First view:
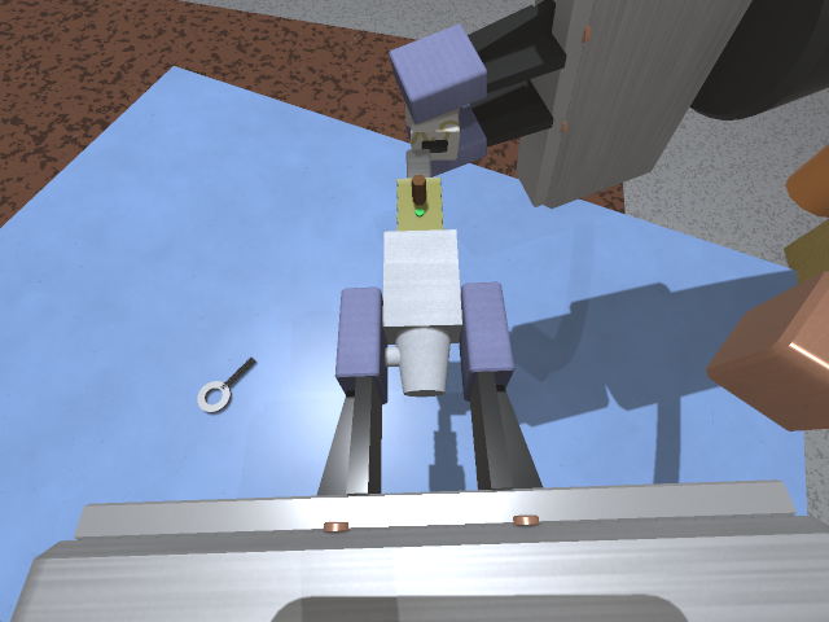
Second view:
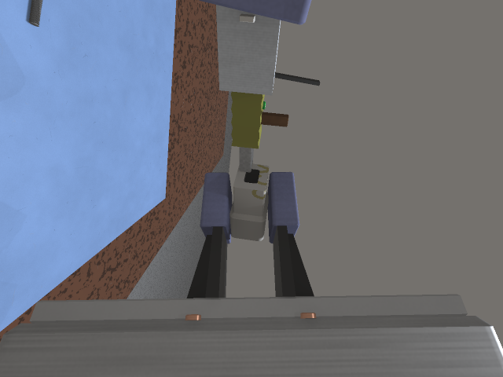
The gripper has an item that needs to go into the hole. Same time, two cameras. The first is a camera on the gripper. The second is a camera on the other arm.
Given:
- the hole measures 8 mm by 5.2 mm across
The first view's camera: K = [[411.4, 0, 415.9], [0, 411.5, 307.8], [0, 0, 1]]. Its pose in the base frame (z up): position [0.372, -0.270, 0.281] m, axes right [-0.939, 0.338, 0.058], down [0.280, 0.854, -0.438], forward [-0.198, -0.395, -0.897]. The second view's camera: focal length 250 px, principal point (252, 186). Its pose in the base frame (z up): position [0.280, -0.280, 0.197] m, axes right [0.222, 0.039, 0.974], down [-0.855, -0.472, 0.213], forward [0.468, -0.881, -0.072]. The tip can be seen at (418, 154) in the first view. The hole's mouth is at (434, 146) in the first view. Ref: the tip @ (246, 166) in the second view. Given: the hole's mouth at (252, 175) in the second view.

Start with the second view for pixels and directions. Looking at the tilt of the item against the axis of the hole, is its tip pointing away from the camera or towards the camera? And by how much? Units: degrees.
Towards, 1°
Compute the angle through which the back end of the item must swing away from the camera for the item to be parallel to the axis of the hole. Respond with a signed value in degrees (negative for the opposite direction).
-1
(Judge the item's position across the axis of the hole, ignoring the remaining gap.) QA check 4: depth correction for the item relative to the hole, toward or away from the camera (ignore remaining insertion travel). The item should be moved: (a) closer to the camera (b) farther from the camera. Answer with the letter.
a
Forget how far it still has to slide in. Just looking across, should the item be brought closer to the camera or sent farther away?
closer
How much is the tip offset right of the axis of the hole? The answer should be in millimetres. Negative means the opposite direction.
-2.4
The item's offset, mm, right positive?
-2.4 mm
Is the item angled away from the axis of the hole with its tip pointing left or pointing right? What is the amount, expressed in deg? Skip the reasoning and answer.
0°
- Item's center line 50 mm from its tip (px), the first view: (422, 299)
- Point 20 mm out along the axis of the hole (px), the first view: (438, 199)
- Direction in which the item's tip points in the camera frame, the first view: [-0.02, -0.92, 0.39]
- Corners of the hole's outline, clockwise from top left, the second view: (246, 168), (260, 170), (257, 183), (243, 182)
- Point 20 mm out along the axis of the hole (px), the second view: (254, 129)
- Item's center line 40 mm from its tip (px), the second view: (250, 55)
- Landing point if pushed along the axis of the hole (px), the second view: (246, 166)
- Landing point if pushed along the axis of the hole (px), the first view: (418, 154)
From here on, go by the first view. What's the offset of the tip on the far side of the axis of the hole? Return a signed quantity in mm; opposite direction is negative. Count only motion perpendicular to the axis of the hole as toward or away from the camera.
2.8
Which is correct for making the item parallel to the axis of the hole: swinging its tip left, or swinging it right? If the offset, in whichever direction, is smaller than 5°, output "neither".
neither
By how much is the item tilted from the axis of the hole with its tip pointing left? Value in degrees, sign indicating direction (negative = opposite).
-1
